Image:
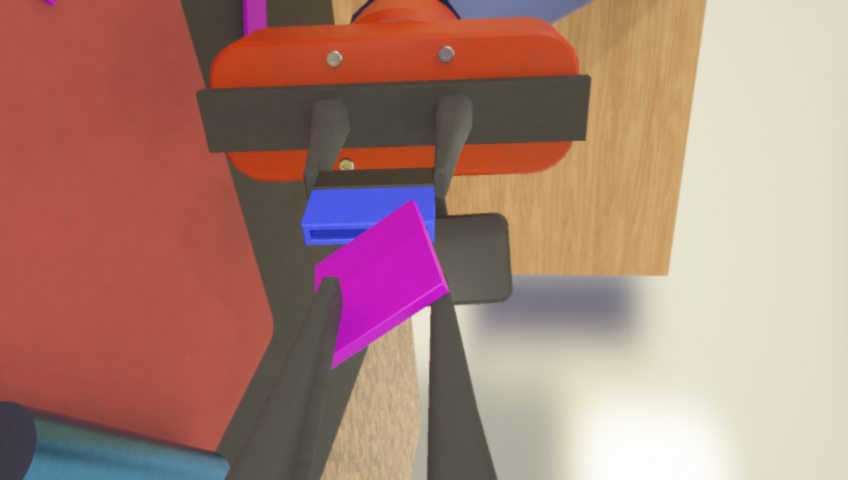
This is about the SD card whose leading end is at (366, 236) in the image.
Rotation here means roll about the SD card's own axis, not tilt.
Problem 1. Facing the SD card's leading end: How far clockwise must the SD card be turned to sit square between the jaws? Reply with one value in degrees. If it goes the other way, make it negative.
-31
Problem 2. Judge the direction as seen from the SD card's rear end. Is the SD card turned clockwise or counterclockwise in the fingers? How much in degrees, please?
counterclockwise, 31 degrees
